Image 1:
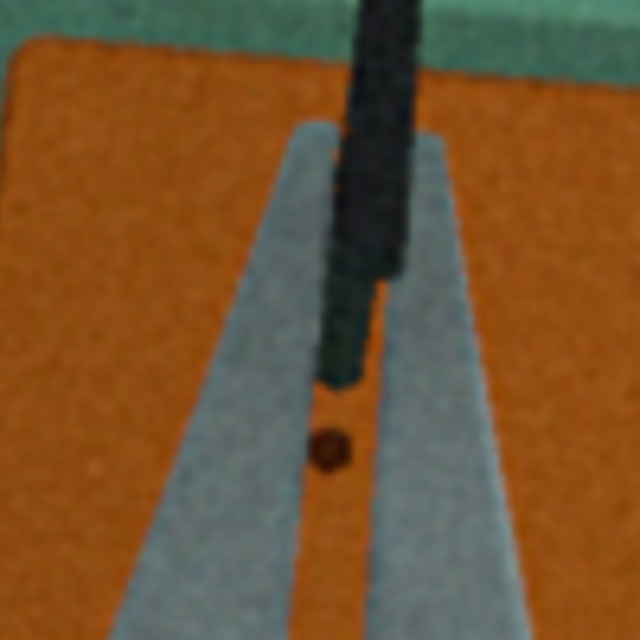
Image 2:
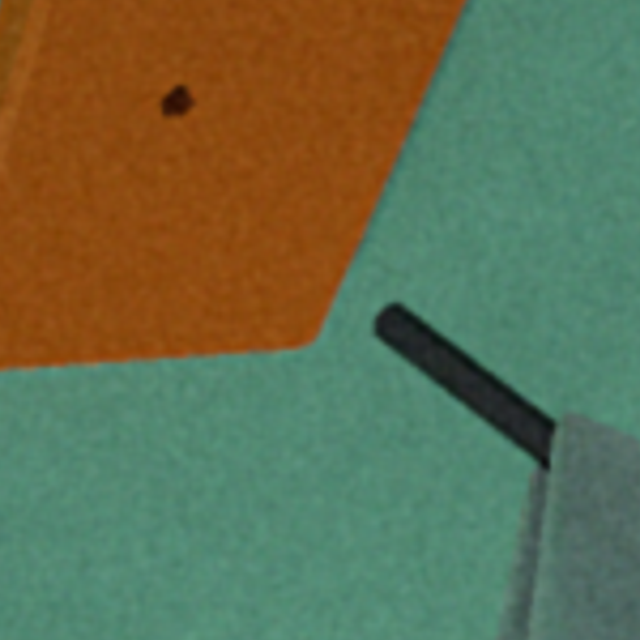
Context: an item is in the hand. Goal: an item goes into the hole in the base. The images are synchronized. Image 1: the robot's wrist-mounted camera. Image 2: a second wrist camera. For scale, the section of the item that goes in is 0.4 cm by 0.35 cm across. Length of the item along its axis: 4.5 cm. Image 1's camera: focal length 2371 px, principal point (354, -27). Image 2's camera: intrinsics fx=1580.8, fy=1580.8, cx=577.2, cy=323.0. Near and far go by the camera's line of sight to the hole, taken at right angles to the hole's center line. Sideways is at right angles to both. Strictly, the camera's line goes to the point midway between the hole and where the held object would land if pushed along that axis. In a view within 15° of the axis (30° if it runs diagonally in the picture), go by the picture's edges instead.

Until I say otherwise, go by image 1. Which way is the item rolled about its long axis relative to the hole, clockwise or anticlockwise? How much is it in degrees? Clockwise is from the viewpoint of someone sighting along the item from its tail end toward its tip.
Can't tell exactly from this view: somewhere between 18° clockwise and 12° anticlockwise. A closer look or another angle would help.

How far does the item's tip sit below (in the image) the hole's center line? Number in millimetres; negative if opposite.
-2.9

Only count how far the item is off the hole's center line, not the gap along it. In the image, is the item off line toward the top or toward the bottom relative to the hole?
Toward the top

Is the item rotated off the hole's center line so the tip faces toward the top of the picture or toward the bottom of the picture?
Down

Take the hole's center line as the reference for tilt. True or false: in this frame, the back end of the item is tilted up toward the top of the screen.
True

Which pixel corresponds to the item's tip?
(337, 369)

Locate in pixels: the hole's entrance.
(328, 449)

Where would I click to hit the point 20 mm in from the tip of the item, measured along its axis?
(358, 226)

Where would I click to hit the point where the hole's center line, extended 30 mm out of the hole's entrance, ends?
(333, 420)

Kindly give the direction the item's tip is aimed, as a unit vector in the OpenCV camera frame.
[-0.07, 0.58, 0.82]

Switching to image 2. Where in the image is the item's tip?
(383, 316)

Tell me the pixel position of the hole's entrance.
(178, 102)

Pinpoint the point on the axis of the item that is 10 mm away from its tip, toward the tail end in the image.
(464, 378)

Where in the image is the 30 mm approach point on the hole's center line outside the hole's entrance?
(321, 273)

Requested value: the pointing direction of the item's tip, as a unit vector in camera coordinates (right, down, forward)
[-0.78, -0.58, 0.24]

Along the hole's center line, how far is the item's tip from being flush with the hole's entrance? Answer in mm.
36.8 mm

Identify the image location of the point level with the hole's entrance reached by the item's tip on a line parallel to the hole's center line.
(202, 103)

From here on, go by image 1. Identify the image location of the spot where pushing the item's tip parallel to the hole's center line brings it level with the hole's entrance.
(331, 414)

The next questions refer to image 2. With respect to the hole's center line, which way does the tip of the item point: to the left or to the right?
Left

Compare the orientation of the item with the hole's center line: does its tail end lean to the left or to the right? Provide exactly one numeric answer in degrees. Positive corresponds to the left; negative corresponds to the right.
-12
